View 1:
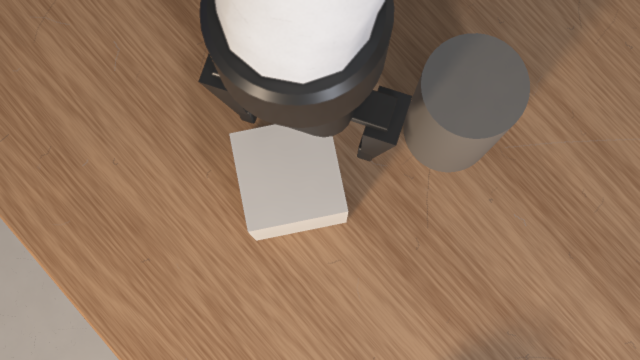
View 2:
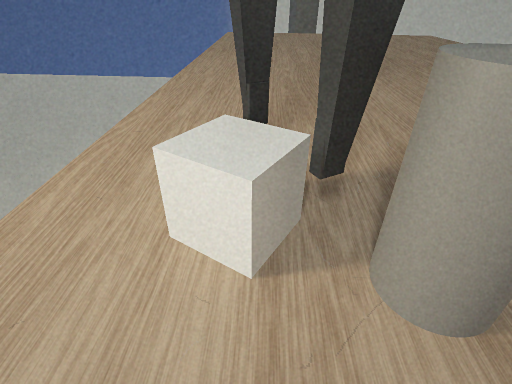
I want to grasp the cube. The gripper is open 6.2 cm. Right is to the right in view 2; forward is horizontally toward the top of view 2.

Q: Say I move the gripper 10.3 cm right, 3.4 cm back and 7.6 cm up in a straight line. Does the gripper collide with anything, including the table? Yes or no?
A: Yes
